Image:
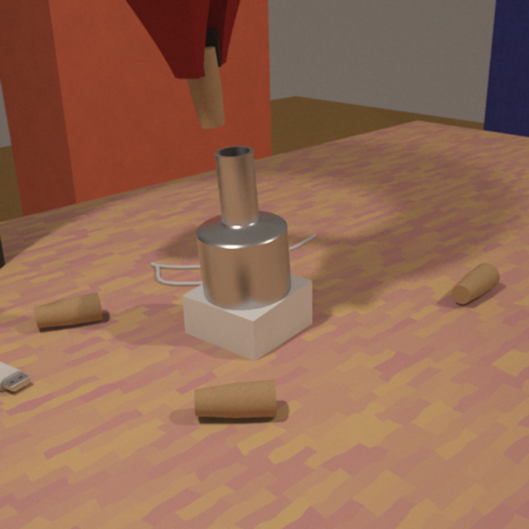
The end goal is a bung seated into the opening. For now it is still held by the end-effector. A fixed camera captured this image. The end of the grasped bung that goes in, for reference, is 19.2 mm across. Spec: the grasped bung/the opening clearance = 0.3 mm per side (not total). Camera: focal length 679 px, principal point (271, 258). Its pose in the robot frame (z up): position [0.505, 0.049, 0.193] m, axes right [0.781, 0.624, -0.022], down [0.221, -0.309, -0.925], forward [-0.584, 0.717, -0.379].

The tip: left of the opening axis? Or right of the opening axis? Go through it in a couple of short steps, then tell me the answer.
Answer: Tip at (213, 125), opening at (233, 151)
Gap along the axis ≈ 18.4 mm
Pushed straight in, it lands at (216, 154)
Its miss has a component of 17.7 px left
Scale that way ≈ 1.61 px/mm
Offset = 17.7 / 1.61 = 11.0 mm
Answer: left

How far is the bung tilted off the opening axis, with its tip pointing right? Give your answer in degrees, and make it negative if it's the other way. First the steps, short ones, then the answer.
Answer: Tip at (213, 125)
20 mm back along its center line: (206, 92)
If it were straight, that would be at (209, 92)
The difference has a component of 3.2 px left
At about 1.68 px/mm, that's 3.2 / 1.68 = 1.9 mm
Its tail end leans asin(1.9 / 20) = 5° that way, so its tip points right
Answer: 5

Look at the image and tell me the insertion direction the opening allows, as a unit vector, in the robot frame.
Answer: [0.00, 0.08, -1.00]

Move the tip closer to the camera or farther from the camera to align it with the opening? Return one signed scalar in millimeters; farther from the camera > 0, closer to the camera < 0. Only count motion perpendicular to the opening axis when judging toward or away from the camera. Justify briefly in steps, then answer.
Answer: Tip at (213, 125), opening at (233, 151)
Gap along the axis ≈ 18.4 mm
Pushed straight in, it lands at (216, 154)
Its miss has a component of 1.4 px closer to the camera
Scale that way ≈ 0.47 px/mm
Offset = 1.4 / 0.47 = 3.0 mm
Answer: 3.0

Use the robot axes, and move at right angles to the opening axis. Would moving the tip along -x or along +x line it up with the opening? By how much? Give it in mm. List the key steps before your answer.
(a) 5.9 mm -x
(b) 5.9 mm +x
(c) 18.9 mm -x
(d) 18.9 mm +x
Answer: Move right ≈ 11.0 mm, along [0.72, 0.69, 0.06]
Move farther from the camera ≈ 2.9 mm, along [-0.69, 0.72, 0.06]
x: 11.0 × 0.72 + 2.9 × -0.69 = 5.9 mm
Answer: b

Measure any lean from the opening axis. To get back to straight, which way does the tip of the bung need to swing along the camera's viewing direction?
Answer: Away from the camera

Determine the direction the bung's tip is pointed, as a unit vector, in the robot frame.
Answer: [0.11, 0.11, -0.99]

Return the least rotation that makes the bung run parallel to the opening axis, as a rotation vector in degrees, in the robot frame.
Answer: [-2, 6, 0]
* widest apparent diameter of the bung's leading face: 24 px
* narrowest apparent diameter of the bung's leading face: 5 px
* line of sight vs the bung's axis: 79 deg
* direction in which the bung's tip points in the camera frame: [0.17, 0.90, 0.39]
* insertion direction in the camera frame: [0.07, 0.90, 0.44]
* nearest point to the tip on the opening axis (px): (231, 122)
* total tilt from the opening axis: 6 deg
